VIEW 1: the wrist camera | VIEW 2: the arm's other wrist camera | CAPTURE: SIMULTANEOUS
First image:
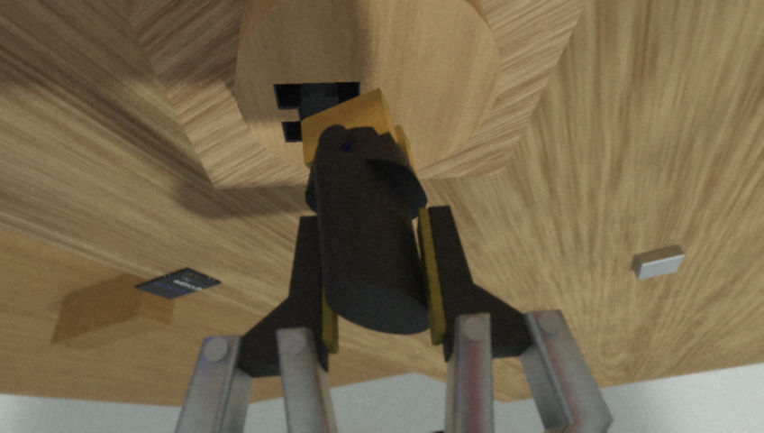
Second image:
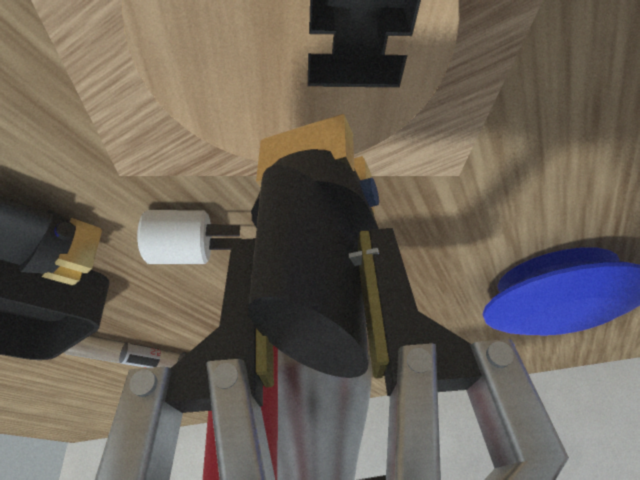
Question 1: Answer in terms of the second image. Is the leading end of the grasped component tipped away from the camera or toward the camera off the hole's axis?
away
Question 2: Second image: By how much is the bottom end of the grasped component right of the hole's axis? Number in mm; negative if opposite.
-14.2
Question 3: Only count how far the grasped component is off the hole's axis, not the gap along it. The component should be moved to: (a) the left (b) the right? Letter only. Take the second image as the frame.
b
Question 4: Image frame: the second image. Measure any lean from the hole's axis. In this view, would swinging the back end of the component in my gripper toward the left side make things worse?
Yes
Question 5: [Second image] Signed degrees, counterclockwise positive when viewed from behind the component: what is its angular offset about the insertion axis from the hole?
+25.0
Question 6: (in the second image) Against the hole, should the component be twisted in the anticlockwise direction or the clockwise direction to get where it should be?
clockwise
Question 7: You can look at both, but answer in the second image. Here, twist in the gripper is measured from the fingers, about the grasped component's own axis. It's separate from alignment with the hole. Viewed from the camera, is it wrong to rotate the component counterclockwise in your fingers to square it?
Yes
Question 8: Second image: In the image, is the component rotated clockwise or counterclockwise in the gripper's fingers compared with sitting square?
counterclockwise
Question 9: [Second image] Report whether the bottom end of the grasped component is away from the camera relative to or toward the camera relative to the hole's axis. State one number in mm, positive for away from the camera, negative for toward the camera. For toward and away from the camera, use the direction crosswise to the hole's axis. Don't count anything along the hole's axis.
+15.6
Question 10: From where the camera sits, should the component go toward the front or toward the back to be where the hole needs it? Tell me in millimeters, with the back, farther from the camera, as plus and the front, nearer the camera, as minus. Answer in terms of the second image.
-15.6 mm
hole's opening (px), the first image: (320, 114)
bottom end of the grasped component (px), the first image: (357, 128)
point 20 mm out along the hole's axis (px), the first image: (321, 159)
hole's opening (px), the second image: (359, 44)
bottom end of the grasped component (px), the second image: (318, 154)
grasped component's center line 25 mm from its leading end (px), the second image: (317, 229)
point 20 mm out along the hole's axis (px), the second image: (367, 93)
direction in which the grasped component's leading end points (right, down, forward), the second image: [0.00, -0.83, 0.55]
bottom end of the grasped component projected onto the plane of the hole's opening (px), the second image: (315, 96)
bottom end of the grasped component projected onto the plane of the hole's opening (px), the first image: (352, 72)
